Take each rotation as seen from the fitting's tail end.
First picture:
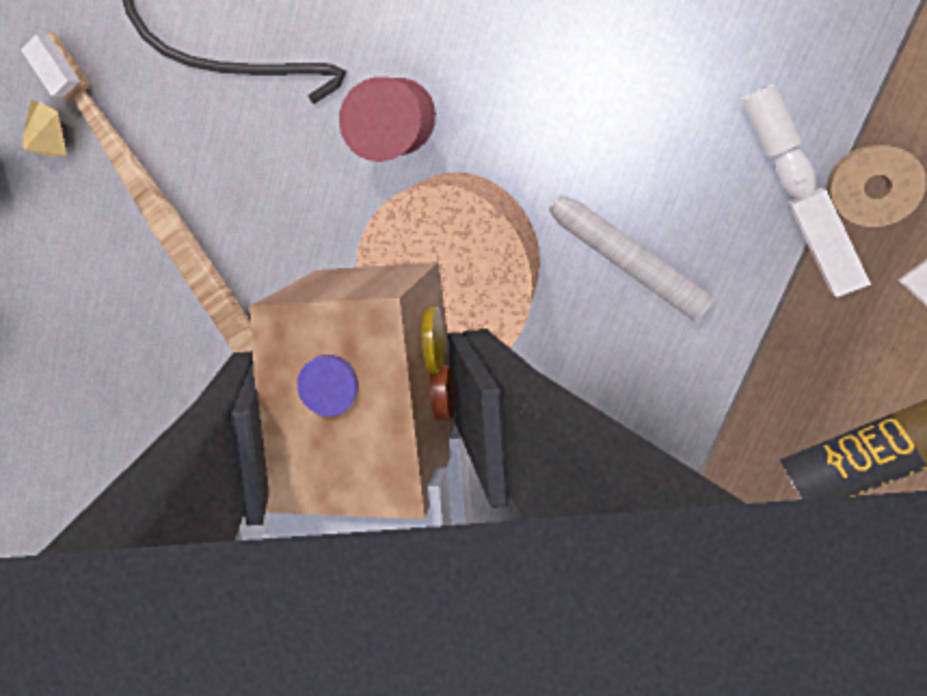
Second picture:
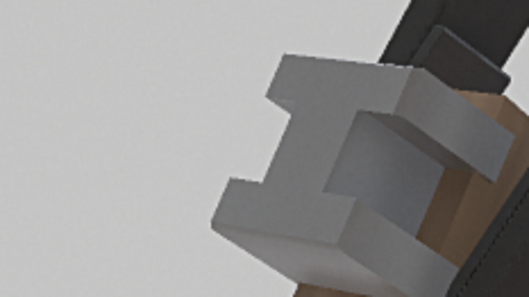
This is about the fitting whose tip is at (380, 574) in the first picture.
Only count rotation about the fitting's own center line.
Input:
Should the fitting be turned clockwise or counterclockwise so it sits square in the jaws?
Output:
counterclockwise
